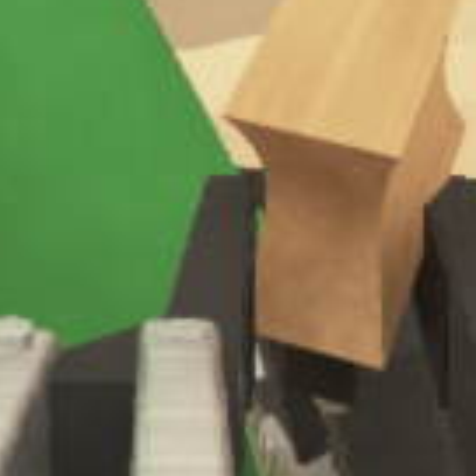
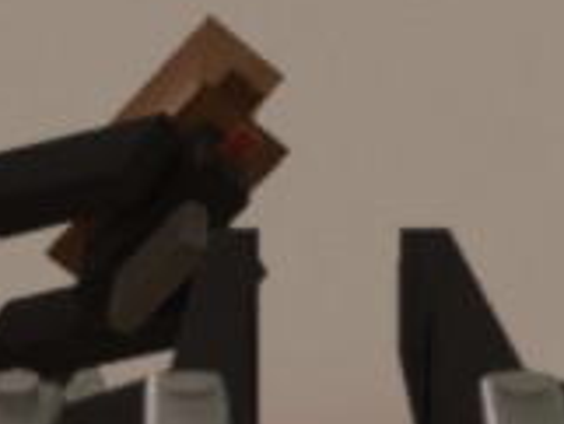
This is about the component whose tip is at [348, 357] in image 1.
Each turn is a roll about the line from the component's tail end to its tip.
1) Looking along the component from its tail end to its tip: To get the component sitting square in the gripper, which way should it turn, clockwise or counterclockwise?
counterclockwise
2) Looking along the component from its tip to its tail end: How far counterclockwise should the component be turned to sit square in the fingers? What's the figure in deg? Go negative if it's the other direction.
-19
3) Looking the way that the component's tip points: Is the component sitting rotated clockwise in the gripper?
yes
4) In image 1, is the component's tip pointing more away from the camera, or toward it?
away
